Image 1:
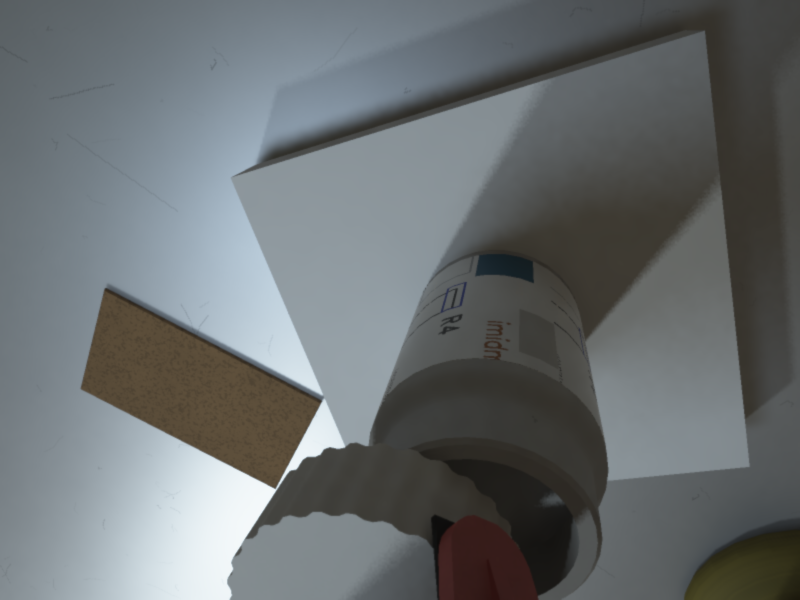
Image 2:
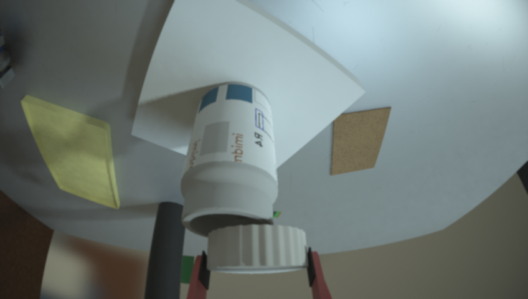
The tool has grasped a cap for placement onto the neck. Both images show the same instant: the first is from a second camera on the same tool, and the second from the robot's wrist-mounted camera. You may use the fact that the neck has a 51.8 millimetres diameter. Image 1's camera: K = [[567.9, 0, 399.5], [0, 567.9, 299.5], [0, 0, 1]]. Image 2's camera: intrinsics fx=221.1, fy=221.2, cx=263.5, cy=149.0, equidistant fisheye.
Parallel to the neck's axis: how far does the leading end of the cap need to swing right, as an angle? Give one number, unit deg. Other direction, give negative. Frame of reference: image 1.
-4
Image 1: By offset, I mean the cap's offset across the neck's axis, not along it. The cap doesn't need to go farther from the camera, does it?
No, it doesn't.
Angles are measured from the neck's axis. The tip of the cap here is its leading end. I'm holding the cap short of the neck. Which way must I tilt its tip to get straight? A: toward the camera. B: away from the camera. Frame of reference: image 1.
A
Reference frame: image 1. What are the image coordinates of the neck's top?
[477, 536]
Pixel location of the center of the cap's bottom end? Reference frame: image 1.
[390, 549]
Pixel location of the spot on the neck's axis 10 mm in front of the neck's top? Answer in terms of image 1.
[473, 575]
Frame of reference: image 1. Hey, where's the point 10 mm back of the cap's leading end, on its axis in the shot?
[377, 587]
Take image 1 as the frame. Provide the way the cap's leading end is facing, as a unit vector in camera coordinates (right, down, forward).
[0.25, -0.38, 0.89]
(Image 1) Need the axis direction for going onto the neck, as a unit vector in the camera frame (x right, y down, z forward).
[0.19, -0.43, 0.88]
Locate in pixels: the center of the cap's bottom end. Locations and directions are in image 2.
[256, 237]
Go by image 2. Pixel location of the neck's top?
[227, 228]
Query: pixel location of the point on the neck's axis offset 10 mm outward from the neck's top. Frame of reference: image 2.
[226, 245]
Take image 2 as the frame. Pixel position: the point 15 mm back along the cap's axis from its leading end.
[257, 262]
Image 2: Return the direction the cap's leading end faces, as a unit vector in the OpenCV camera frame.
[-0.03, -0.81, 0.58]
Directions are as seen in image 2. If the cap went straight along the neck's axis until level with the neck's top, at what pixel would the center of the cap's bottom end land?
[256, 234]
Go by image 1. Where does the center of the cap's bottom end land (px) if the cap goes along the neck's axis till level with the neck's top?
[392, 541]
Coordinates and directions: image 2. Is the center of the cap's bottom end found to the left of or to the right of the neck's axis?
Right
